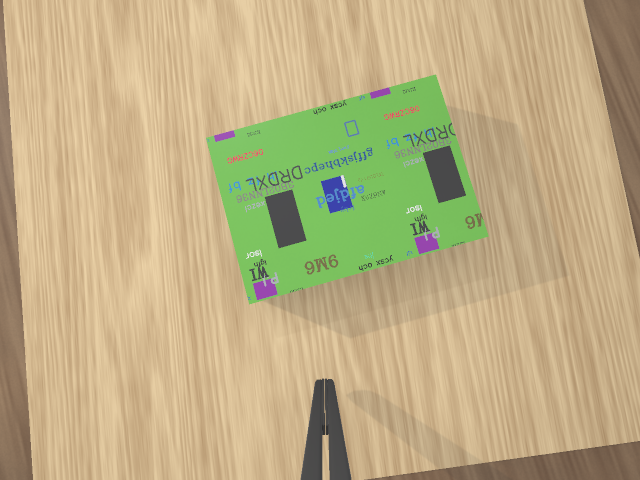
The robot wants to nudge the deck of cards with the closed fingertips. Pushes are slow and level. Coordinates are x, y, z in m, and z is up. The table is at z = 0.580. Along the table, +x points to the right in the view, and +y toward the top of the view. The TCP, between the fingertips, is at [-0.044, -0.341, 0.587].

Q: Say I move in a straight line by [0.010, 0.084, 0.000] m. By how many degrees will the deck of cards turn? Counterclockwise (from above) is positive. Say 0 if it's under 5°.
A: 0
